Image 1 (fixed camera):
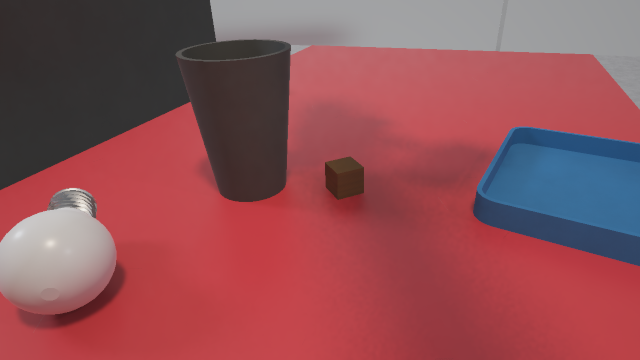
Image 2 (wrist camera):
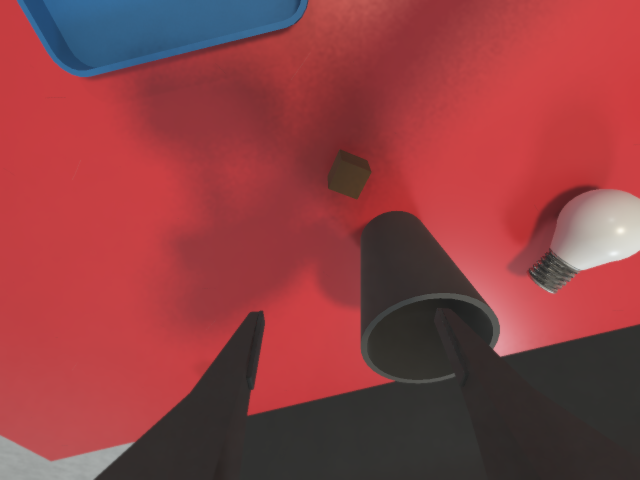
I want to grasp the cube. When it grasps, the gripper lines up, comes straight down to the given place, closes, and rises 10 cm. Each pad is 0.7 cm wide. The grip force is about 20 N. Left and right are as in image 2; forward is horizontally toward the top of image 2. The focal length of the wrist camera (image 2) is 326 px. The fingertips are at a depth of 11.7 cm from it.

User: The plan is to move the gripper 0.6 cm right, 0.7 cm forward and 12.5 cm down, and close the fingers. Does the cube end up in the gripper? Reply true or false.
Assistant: true
